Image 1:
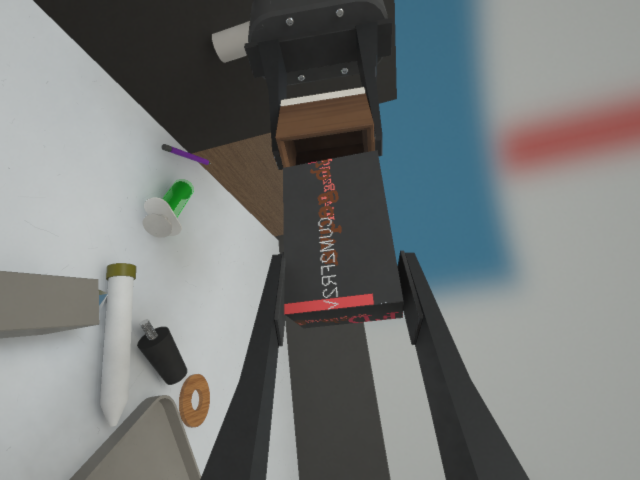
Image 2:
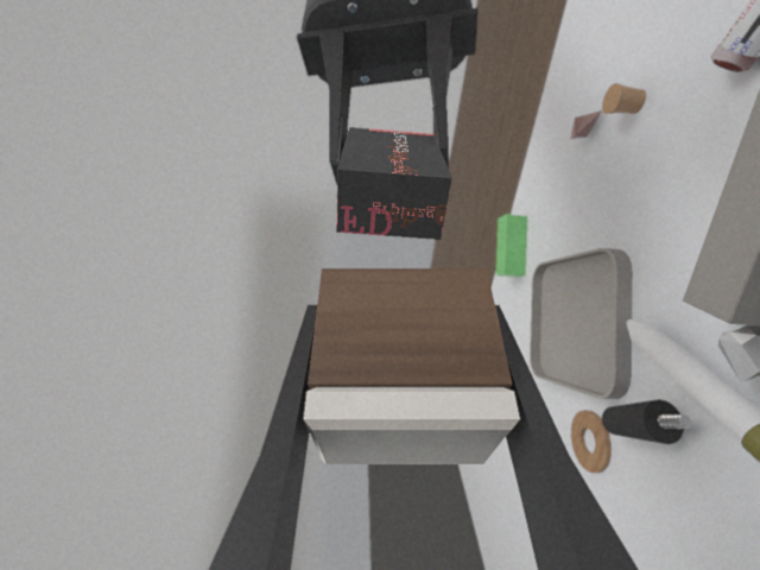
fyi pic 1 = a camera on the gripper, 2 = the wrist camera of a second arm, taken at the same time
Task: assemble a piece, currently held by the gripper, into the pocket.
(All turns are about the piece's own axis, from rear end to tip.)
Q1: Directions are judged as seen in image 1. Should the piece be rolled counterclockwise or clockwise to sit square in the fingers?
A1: clockwise

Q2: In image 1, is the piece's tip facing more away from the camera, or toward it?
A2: away

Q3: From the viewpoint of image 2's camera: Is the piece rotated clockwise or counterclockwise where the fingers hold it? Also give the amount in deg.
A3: clockwise, 11°
